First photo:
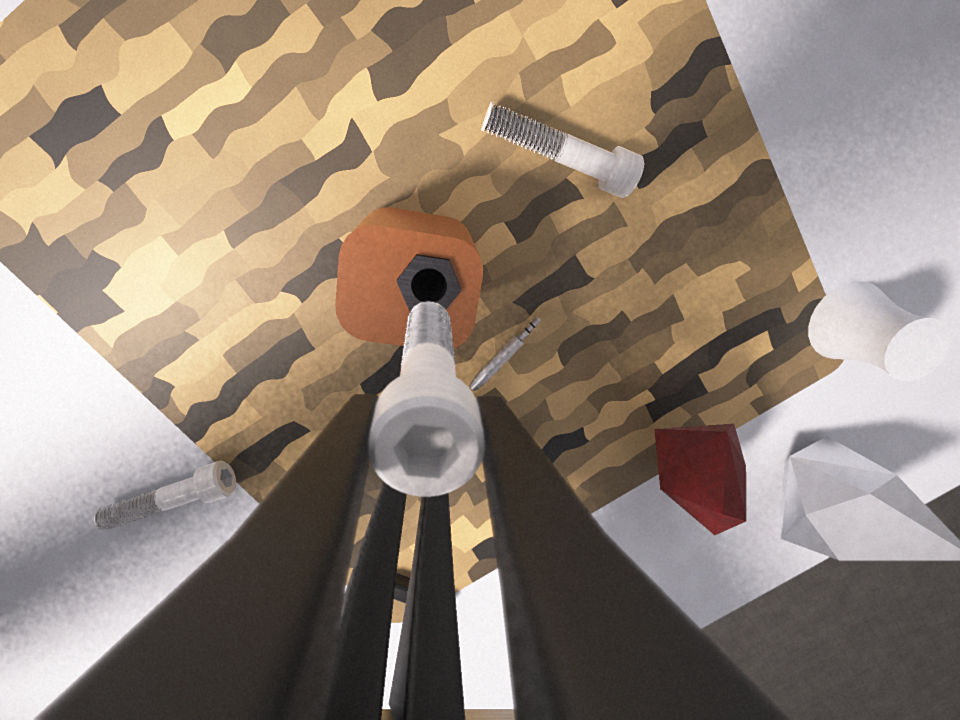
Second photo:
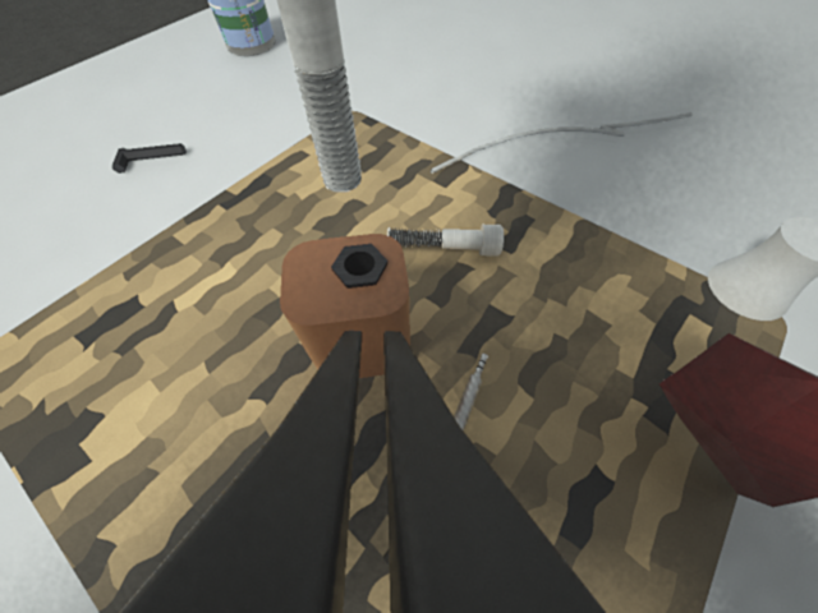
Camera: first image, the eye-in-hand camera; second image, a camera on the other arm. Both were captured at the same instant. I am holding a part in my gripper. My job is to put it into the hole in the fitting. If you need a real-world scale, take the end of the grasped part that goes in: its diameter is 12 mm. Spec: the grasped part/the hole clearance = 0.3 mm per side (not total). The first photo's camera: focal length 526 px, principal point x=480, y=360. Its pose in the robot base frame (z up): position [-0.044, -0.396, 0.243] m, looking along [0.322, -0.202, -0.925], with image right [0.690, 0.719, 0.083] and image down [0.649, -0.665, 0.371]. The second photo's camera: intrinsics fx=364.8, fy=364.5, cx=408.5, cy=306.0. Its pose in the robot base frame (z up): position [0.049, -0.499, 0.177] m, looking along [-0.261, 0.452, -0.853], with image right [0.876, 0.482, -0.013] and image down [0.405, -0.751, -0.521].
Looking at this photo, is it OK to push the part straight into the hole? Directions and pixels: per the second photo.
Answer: Yes. It's lined up and straight, so push it straight in.
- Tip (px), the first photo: x=429, y=321
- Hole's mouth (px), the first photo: x=429, y=286
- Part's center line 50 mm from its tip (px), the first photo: x=427, y=401
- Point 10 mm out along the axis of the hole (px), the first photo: x=428, y=293
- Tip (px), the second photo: x=343, y=180
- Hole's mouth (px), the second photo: x=359, y=263
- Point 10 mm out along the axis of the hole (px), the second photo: x=355, y=246
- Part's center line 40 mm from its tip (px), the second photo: x=311, y=26
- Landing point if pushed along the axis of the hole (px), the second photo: x=360, y=263
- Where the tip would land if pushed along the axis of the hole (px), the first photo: x=429, y=286
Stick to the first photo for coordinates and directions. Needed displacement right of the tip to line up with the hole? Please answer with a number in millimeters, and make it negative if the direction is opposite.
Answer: -0.3
